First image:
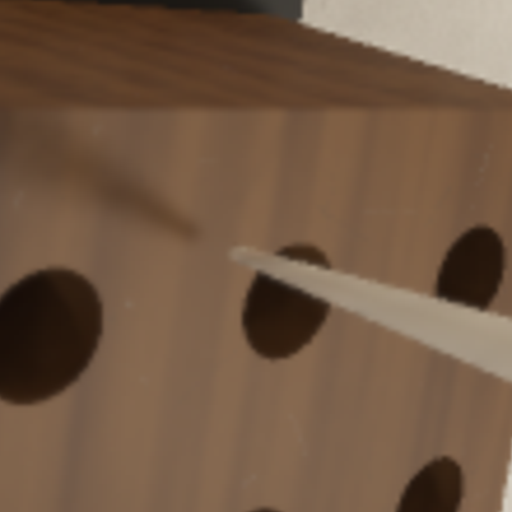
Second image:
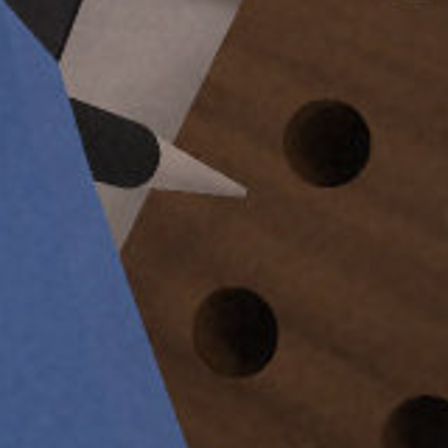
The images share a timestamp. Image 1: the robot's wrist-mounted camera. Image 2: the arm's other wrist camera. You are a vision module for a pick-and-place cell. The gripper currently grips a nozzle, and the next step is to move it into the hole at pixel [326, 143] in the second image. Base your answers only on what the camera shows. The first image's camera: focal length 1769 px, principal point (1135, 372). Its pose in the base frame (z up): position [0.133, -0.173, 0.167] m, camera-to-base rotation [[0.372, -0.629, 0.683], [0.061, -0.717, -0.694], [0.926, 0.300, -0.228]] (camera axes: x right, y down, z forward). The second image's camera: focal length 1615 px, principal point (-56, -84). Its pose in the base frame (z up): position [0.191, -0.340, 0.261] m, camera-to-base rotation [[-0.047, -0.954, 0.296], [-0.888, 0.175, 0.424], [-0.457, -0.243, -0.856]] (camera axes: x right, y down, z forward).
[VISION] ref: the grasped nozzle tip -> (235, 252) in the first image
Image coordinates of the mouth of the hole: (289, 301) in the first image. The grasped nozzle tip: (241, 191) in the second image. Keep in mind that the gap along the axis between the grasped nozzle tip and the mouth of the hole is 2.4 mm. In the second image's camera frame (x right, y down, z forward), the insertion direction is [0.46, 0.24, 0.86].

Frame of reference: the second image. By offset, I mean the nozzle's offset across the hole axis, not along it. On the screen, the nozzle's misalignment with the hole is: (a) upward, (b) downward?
(b) downward
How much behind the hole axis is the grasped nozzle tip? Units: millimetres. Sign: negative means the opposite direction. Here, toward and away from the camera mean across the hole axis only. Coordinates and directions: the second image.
+7
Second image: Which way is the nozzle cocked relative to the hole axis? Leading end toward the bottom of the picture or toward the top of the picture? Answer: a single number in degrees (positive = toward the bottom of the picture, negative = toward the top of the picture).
0
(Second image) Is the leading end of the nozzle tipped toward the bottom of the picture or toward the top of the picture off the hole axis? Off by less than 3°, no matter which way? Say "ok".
ok
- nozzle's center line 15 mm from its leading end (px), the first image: (375, 301)
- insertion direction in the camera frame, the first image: [-0.93, -0.30, 0.23]
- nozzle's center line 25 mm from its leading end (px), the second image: (178, 171)
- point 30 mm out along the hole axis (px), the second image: (259, 110)
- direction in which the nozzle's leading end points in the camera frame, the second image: [0.46, 0.24, 0.86]
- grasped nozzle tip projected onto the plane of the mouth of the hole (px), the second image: (247, 193)
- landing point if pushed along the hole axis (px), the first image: (213, 244)
